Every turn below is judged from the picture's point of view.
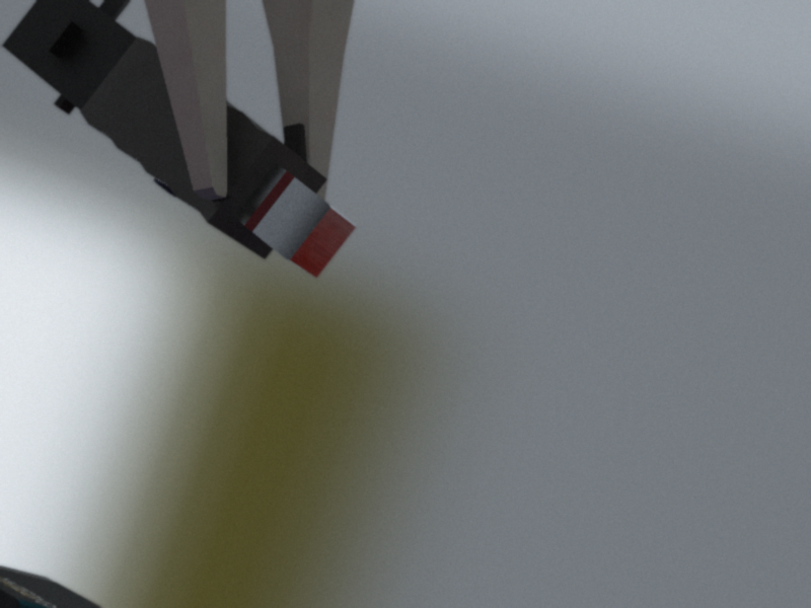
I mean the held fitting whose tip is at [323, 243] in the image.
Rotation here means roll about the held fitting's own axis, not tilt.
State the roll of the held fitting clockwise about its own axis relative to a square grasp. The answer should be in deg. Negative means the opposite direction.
+11
